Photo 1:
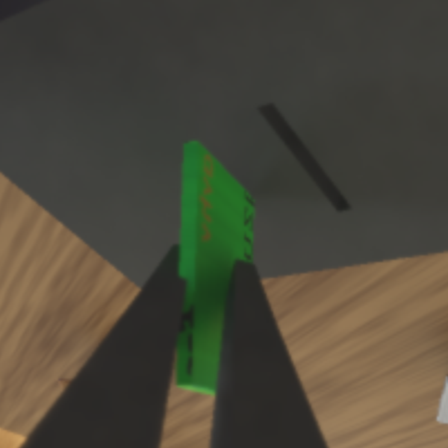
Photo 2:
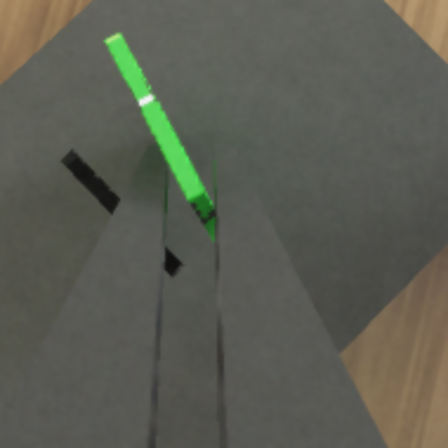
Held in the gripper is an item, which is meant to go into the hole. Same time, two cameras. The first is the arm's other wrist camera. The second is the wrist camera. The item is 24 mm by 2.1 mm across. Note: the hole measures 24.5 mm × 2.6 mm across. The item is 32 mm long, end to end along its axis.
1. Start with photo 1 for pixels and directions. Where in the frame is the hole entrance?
[307, 161]

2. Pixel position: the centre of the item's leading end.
[222, 172]

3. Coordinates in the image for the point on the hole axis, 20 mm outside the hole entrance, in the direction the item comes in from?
[282, 276]

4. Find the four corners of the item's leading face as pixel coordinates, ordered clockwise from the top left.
[183, 141], [198, 140], [253, 198], [241, 199]

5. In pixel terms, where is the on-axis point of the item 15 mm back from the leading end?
[219, 273]

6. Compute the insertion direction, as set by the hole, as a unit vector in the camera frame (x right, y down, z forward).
[0.20, -0.85, 0.49]

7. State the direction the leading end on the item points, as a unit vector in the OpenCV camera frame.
[0.01, -0.98, 0.21]

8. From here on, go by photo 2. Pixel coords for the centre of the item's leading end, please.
[200, 196]

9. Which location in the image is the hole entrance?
[122, 213]

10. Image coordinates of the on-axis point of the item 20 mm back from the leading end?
[172, 148]

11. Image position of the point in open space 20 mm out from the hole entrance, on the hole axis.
[120, 207]

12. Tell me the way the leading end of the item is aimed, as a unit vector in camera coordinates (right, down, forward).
[0.19, 0.38, 0.91]

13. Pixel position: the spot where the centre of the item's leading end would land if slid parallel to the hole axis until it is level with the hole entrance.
[198, 197]

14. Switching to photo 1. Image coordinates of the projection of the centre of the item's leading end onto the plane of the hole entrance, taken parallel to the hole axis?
[229, 148]

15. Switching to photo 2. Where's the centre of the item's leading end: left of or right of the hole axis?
right

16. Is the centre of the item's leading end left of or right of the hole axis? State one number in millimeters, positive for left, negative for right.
-11.5

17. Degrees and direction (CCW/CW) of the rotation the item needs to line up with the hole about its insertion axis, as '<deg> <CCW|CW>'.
17 CCW

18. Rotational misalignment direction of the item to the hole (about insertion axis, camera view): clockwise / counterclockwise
clockwise

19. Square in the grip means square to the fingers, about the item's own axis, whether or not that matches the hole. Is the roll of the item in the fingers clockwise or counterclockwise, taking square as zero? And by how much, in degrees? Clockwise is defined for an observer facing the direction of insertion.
counterclockwise, 27°

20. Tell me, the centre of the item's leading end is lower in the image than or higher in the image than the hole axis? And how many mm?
higher, 2.3 mm

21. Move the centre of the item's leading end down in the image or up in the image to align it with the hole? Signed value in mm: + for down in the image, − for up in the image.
2.3

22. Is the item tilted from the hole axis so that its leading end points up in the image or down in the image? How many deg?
down, 15°

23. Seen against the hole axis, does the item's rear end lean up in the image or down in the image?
up

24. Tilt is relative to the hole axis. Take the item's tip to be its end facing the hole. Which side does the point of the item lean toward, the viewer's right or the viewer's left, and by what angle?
The viewer's right, 14°

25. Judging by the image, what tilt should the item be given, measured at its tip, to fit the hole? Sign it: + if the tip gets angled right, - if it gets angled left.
-14°

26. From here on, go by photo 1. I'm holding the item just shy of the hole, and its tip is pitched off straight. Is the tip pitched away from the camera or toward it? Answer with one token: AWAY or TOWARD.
TOWARD

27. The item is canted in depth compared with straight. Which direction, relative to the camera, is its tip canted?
Toward the camera
